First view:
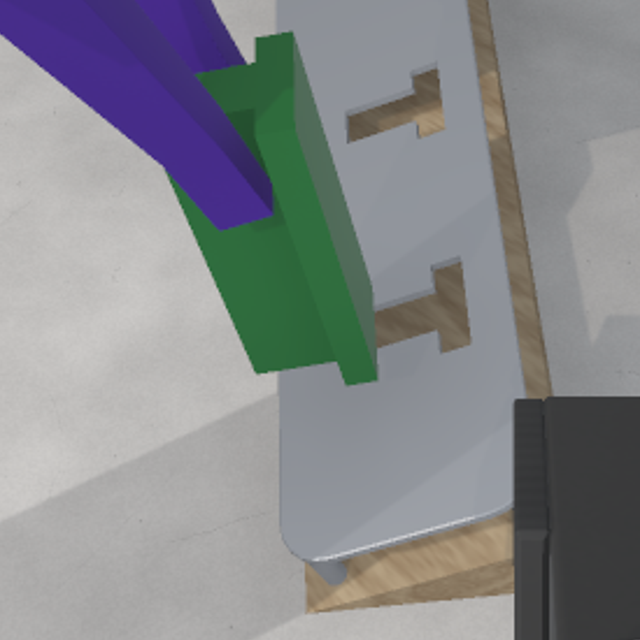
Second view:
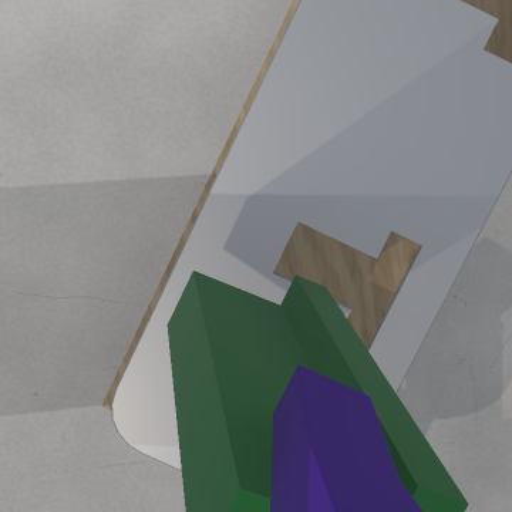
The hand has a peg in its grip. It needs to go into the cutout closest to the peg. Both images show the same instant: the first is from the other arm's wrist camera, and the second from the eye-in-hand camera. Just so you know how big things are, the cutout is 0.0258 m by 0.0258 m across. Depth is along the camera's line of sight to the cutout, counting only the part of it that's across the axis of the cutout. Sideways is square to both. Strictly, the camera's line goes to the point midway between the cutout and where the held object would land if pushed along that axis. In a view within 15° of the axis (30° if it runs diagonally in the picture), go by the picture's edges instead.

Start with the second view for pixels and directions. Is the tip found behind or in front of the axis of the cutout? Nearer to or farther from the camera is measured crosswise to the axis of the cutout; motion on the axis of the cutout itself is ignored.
Behind
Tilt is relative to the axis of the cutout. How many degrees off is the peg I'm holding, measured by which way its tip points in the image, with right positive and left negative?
-11°
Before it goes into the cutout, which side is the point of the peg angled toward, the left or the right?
It's angled toward the left.
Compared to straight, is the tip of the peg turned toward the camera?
Yes
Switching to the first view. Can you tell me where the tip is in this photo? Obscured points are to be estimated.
(315, 342)
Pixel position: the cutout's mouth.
(411, 315)
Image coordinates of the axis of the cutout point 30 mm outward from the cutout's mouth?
(355, 231)
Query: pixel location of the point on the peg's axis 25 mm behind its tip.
(285, 263)
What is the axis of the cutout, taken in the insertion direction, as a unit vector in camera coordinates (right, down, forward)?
[0.32, 0.57, 0.76]
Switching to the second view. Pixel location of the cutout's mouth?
(340, 273)
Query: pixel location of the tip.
(240, 321)
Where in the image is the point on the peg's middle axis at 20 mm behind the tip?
(255, 367)
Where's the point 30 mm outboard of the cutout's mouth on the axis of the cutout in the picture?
(350, 317)
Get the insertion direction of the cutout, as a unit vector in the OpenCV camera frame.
[0.01, -0.12, 0.99]
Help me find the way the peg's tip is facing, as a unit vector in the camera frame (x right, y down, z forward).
[-0.18, -0.21, 0.96]
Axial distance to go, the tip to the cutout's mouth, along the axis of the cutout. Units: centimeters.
1.61 cm
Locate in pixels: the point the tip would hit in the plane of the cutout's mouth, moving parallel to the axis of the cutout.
(245, 297)
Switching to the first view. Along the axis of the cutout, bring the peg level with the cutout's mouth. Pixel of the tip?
(347, 384)
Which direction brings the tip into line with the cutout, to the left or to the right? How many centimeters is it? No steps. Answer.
2.00 cm right
